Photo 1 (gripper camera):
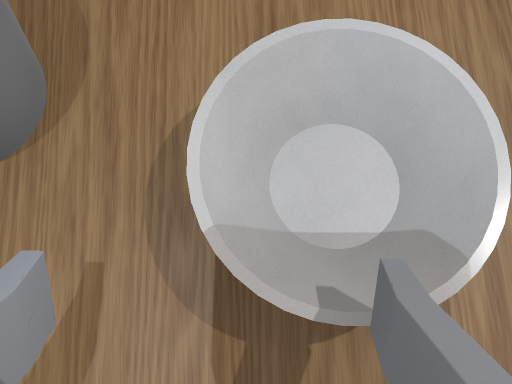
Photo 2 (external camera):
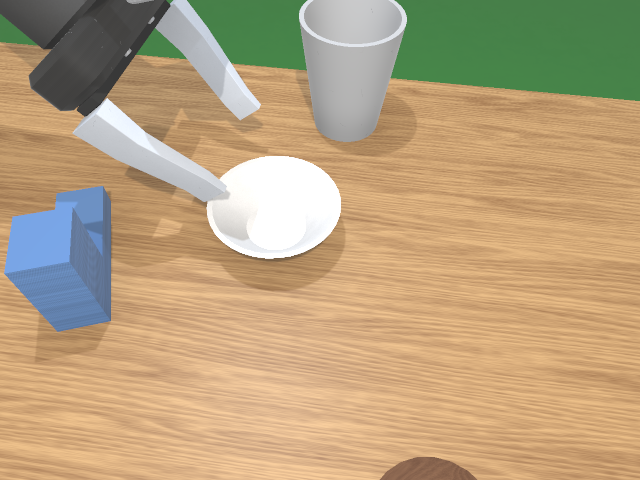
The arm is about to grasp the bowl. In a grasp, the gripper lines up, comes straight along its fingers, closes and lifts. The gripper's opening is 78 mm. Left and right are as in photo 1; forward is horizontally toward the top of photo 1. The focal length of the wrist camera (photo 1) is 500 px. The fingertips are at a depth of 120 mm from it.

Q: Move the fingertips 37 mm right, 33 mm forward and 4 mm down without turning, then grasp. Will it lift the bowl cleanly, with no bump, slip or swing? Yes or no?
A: No

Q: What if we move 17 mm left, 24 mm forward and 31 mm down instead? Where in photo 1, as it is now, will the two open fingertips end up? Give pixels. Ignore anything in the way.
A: [43, 217] and [292, 223]
